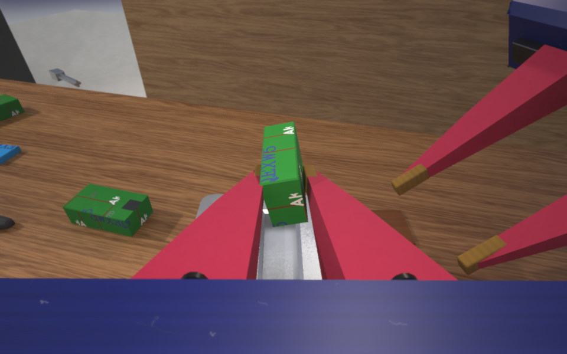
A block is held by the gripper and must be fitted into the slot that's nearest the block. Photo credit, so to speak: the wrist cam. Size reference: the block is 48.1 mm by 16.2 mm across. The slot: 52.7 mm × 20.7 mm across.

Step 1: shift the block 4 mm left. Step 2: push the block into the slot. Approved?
No. Tilt the block's rear end 13° right, pivoting on its lower end. Then make that move, and guide it straight in.
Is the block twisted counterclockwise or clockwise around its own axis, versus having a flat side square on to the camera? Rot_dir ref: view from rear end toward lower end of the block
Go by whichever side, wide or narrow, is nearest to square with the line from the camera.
Clockwise
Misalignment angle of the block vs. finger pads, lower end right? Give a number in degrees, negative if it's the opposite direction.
13
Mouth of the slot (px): (280, 242)
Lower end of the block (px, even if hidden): (289, 190)
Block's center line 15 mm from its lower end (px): (283, 167)
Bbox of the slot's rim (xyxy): [261, 211, 300, 281]
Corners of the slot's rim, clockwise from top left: (264, 211), (296, 211), (300, 281), (261, 281)
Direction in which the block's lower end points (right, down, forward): [0.20, 0.77, 0.61]
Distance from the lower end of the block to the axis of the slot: 4 mm
